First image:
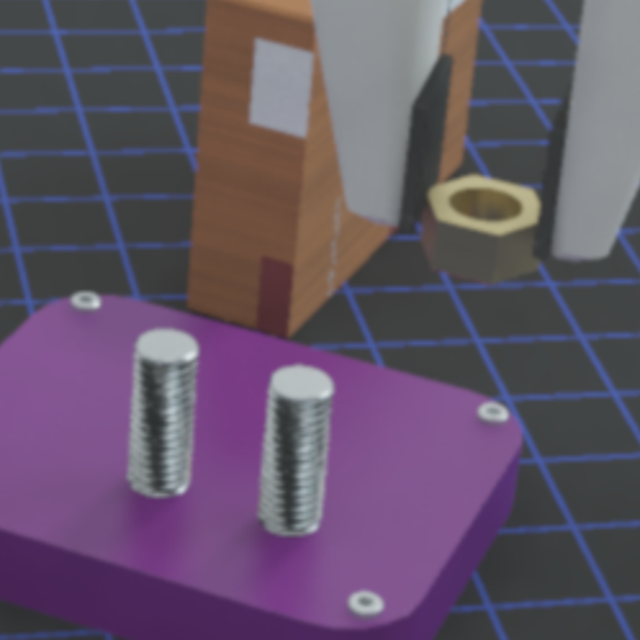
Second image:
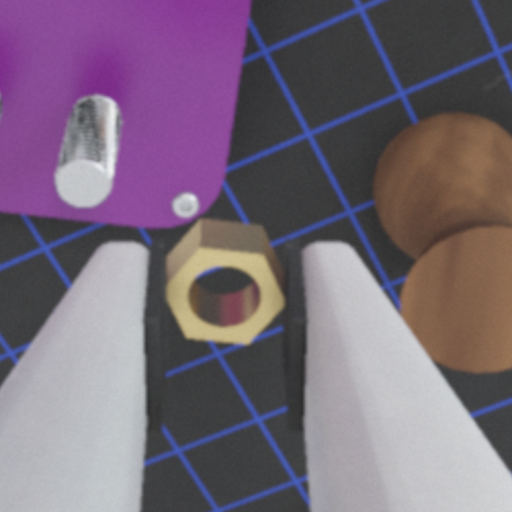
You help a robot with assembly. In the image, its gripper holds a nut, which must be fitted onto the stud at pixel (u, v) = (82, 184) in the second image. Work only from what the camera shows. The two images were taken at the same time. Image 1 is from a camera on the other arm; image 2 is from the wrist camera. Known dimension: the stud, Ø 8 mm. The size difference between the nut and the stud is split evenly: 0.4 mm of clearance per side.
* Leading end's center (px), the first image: (479, 255)
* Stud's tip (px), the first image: (301, 382)
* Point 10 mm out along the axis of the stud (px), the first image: (308, 311)
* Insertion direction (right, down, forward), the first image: [-0.08, 0.86, 0.50]
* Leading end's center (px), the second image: (224, 264)
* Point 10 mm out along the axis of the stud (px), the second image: (75, 223)
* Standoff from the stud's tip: 21 mm
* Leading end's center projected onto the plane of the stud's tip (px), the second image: (224, 178)
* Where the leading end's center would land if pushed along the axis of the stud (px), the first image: (459, 409)
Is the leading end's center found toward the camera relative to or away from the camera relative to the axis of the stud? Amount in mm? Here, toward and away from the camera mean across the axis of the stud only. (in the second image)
Toward, 3 mm
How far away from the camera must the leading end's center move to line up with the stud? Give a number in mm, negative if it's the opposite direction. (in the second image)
+3
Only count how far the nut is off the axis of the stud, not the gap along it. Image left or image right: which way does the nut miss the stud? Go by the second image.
Image right
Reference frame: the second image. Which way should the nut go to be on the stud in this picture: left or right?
left
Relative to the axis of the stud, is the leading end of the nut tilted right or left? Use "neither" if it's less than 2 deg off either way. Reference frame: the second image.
neither
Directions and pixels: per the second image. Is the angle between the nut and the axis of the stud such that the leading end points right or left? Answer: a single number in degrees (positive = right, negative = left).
0
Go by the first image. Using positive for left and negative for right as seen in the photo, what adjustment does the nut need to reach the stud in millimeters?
+19 mm
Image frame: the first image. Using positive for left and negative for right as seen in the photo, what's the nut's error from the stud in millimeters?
-19 mm
